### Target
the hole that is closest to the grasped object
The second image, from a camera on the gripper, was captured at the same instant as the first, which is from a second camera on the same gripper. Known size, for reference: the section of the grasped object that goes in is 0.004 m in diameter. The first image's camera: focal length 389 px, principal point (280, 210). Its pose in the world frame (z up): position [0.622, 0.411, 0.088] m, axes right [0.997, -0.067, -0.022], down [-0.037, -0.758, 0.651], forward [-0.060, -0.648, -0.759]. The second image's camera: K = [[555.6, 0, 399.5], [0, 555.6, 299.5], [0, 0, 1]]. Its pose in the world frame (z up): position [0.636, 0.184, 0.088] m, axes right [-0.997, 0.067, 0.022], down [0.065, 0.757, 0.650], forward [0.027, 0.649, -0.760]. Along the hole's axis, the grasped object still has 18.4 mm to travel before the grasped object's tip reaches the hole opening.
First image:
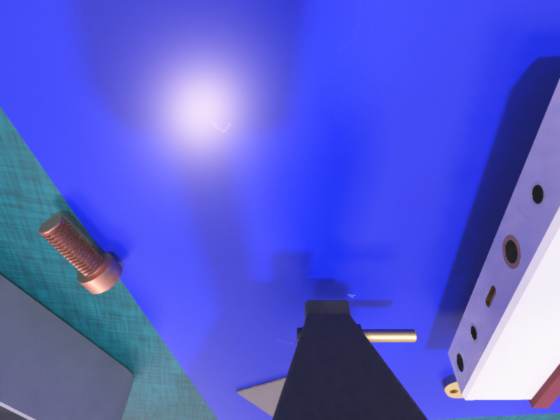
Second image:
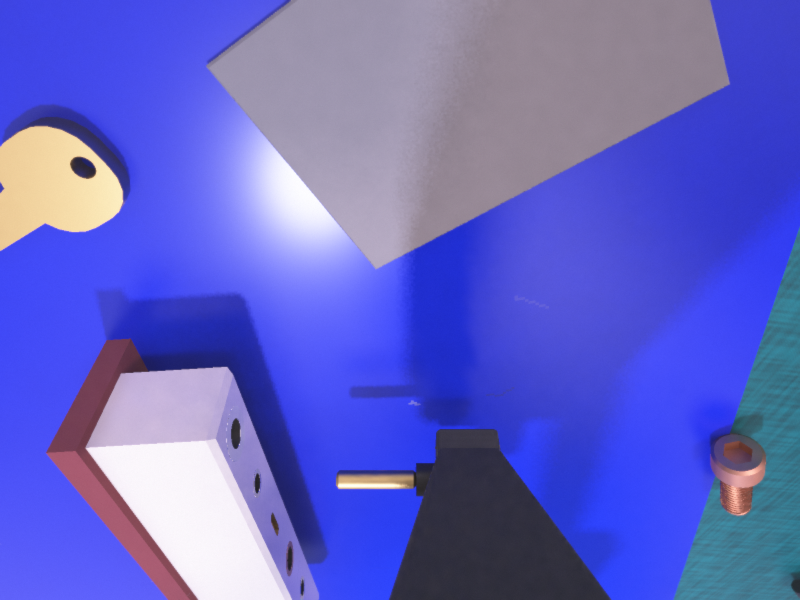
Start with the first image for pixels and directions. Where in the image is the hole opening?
(473, 332)
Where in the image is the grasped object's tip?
(415, 335)
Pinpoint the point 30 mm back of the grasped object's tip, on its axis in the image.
(323, 335)
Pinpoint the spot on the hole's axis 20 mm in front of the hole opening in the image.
(410, 333)
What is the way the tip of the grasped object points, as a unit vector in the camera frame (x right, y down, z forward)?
[1.00, 0.00, 0.00]
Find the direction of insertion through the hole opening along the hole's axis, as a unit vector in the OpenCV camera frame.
[1.00, -0.04, -0.06]
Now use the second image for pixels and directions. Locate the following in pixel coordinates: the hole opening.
(257, 483)
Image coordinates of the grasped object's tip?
(336, 479)
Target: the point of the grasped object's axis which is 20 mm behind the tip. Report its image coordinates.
(424, 479)
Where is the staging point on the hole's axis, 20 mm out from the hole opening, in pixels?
(344, 478)
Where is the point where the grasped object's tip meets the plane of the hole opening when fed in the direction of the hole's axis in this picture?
(256, 484)
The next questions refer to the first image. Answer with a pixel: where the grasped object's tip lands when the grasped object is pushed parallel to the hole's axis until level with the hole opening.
(474, 334)
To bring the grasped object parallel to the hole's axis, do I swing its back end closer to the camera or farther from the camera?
farther
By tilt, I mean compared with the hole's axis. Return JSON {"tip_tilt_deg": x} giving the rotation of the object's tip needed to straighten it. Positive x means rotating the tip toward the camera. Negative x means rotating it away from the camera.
{"tip_tilt_deg": 4}
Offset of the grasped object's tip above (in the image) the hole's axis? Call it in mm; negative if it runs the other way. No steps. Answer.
-0.6
